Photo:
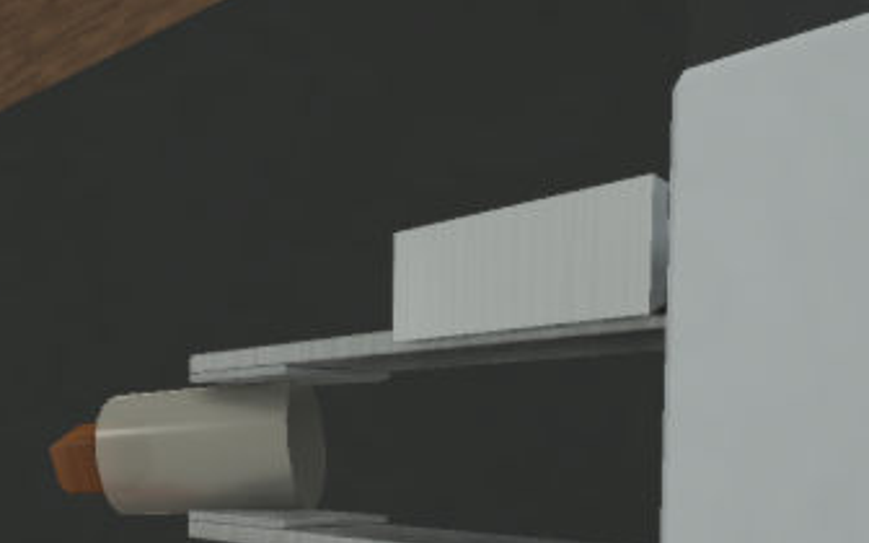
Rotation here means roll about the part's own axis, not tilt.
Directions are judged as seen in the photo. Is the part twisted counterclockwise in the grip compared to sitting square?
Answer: yes
